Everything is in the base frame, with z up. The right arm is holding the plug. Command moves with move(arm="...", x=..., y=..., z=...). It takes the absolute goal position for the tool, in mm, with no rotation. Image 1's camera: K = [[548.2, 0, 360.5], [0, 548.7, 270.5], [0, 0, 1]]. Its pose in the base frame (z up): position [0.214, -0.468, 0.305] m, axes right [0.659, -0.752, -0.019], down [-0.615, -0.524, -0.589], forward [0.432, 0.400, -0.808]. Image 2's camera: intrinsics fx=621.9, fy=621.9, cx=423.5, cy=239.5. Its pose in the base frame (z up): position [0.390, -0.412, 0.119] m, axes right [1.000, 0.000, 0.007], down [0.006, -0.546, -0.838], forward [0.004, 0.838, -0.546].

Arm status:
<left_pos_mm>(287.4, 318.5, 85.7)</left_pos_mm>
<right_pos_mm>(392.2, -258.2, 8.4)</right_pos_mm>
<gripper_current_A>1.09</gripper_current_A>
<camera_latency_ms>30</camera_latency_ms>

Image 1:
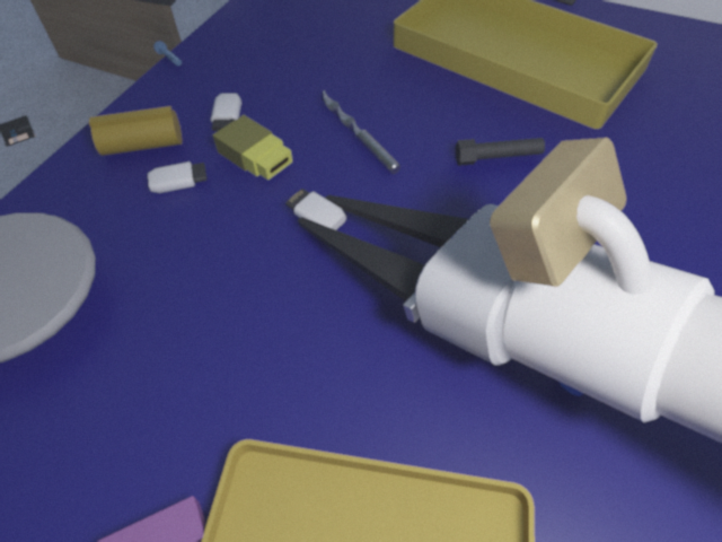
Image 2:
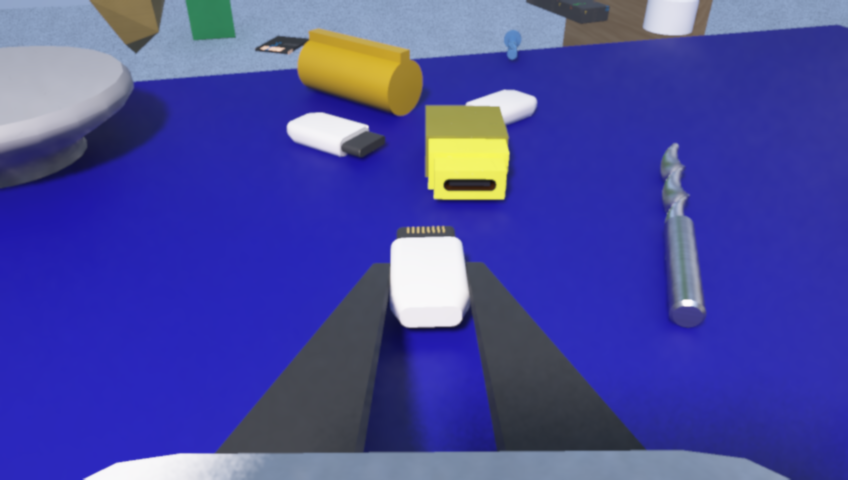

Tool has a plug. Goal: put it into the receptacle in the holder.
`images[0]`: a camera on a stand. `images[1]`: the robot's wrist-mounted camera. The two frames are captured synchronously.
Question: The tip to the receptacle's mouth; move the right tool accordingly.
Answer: move(arm="right", x=408.8, y=-224.6, z=7.9)
